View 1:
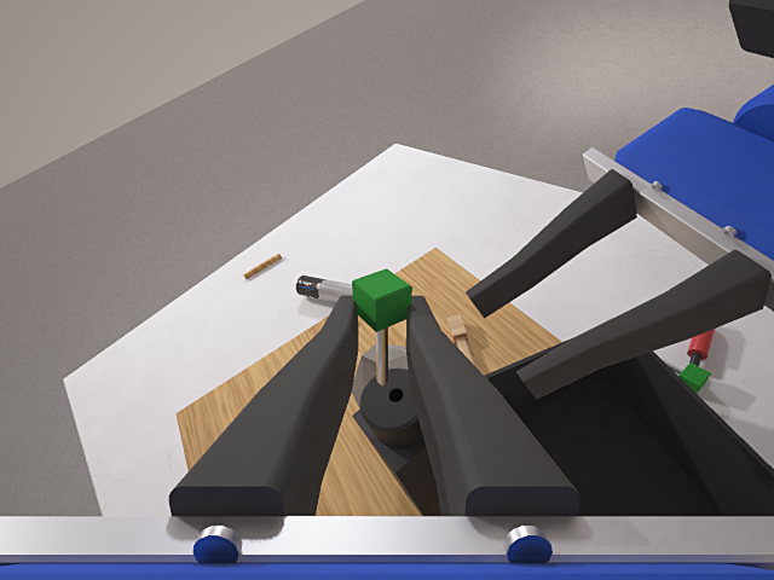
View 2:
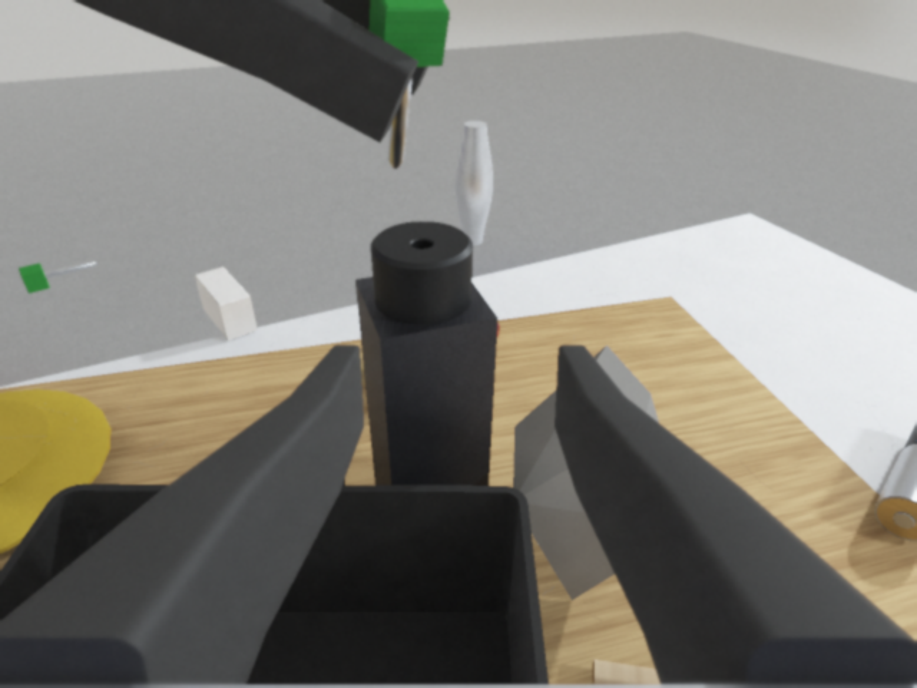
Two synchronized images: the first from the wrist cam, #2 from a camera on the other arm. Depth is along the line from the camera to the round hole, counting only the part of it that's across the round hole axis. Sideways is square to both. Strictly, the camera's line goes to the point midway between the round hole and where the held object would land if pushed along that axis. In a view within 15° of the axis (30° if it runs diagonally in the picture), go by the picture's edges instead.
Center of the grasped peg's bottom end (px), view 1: [382, 383]
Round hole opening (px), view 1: [396, 394]
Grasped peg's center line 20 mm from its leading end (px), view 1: [382, 340]
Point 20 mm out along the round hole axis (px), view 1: [383, 368]
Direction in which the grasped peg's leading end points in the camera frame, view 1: [0.00, 0.84, 0.55]
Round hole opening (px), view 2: [422, 243]
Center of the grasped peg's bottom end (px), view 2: [395, 166]
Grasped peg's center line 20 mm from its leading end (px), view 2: [401, 94]
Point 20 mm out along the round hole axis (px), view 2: [420, 171]
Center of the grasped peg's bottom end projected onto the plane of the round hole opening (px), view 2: [398, 239]
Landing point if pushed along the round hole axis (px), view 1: [396, 410]
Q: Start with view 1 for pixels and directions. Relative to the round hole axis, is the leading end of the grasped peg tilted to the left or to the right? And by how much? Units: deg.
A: 18° left
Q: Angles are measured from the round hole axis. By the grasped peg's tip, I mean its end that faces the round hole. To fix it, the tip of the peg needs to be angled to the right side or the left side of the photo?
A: It needs to be angled to the right side.
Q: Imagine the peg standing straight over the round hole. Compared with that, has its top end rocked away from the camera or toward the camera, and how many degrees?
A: Away from the camera, 7 degrees.
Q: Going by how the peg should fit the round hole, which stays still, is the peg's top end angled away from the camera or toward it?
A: The top end is angled 7 degrees away from the camera.
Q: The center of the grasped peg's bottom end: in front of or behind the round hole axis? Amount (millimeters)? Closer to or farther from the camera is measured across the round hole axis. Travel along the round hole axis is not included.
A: 6 mm in front
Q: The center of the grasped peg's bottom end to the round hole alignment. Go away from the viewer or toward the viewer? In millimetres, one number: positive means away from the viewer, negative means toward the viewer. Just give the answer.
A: 6
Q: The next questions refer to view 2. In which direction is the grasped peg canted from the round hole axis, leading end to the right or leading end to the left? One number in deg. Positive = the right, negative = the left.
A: -7
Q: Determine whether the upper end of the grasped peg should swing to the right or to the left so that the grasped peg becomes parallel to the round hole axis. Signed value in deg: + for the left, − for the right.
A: 7
